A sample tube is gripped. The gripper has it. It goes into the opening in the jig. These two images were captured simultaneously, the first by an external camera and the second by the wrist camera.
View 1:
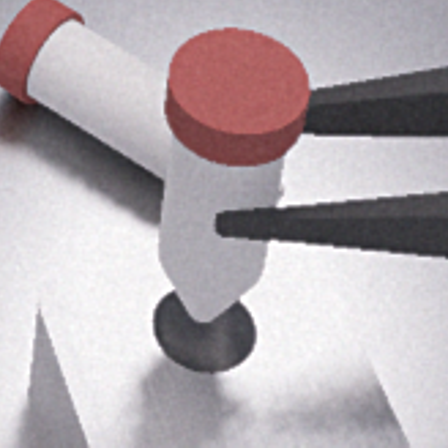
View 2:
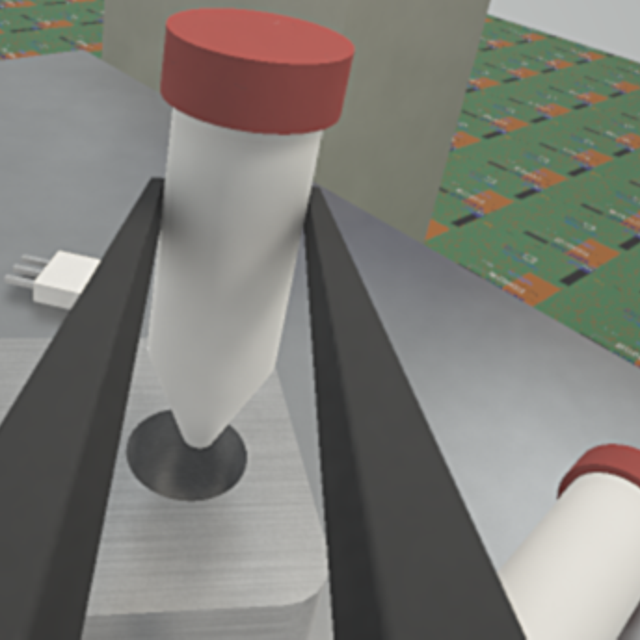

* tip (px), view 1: (202, 311)
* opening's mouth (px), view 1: (204, 327)
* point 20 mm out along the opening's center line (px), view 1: (212, 286)
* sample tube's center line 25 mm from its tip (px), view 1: (210, 257)
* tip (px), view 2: (198, 436)
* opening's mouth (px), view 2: (187, 451)
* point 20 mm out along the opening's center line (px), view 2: (195, 388)
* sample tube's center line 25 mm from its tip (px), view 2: (211, 353)
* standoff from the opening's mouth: 4.7 mm
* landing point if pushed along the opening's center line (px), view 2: (196, 450)
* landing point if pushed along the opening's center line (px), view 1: (200, 321)
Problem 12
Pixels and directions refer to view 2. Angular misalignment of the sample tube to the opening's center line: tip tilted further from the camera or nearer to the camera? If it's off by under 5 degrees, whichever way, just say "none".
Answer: none
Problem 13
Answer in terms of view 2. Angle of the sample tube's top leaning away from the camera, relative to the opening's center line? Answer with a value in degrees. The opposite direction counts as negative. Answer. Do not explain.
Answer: 1
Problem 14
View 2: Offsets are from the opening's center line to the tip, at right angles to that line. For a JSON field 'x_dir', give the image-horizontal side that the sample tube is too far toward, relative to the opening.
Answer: right
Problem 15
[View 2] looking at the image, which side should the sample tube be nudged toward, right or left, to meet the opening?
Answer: left
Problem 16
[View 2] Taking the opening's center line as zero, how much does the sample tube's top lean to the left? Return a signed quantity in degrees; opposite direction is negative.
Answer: -1
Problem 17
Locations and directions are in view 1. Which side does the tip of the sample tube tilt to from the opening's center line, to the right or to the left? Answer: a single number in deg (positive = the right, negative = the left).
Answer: 1
